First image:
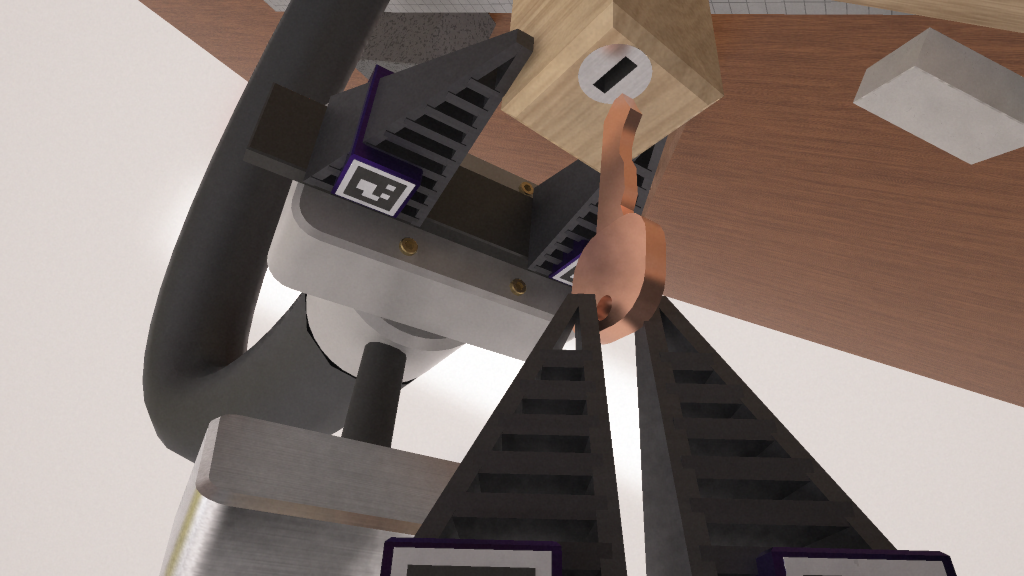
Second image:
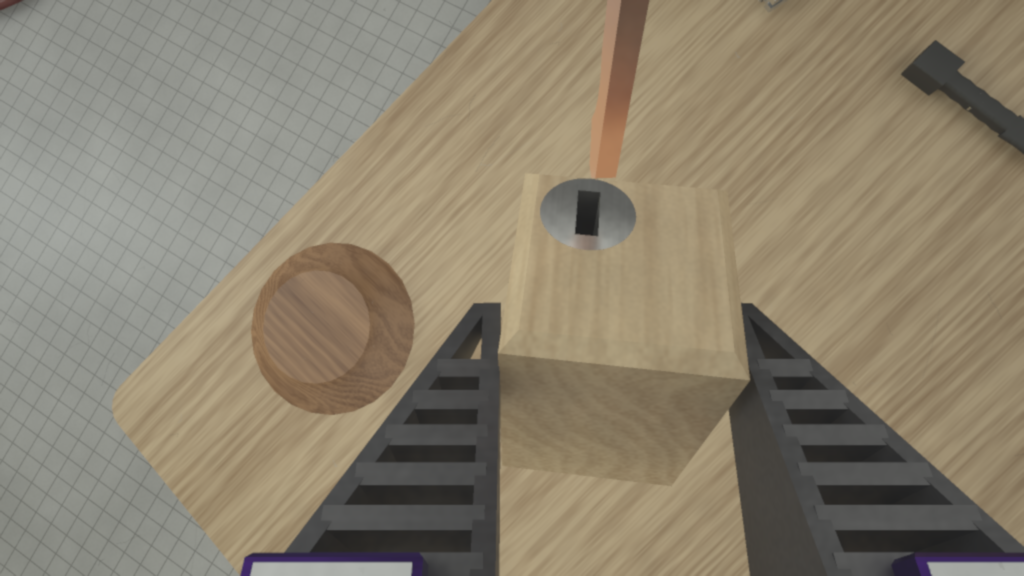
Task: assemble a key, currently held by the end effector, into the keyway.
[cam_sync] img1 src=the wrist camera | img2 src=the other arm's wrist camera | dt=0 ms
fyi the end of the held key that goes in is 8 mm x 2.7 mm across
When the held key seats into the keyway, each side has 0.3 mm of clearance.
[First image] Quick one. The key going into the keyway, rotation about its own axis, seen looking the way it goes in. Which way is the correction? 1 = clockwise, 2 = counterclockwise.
1
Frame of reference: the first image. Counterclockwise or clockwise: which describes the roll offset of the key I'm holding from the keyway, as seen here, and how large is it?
Counterclockwise, 8°.
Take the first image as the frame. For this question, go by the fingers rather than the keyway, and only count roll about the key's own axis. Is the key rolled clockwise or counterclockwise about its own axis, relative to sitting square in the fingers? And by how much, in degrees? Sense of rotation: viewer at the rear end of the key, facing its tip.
Clockwise, 29°
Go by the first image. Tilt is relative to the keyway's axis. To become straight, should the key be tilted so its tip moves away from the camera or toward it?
It should be tilted so its tip moves away from the camera.
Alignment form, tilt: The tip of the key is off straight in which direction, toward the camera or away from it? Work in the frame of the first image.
The tip is off straight by 2° toward the camera.
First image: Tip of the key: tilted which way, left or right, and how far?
4° to the right
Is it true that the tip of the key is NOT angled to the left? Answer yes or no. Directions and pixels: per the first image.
yes
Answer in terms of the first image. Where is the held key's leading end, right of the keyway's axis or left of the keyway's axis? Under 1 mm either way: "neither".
Right
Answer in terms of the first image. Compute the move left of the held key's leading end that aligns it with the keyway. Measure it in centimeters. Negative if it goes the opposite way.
0.15
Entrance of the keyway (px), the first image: (614, 75)
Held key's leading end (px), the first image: (623, 100)
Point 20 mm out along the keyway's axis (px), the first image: (617, 152)
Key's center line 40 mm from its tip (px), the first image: (614, 290)
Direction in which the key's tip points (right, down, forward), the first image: [0.12, -0.88, 0.47]
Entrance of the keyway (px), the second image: (587, 212)
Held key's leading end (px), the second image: (600, 170)
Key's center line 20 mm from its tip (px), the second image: (619, 43)
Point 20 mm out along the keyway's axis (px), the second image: (605, 98)
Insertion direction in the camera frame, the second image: [0.00, 0.57, 0.82]
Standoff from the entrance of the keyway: 0.73 cm
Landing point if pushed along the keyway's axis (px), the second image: (593, 206)
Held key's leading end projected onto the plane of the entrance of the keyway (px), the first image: (622, 73)
